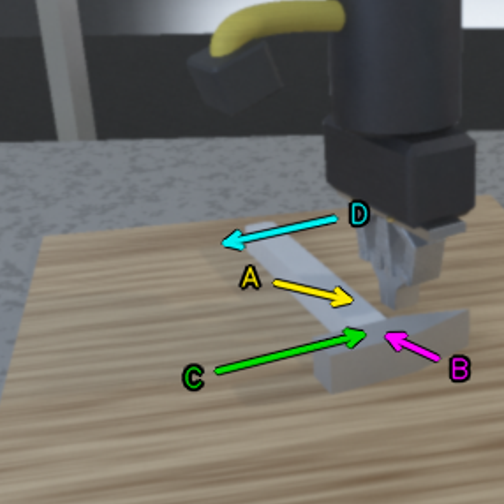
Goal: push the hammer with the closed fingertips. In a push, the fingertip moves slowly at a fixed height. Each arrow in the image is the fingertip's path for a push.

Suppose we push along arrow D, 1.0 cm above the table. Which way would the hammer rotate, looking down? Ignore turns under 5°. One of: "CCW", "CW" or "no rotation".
CCW
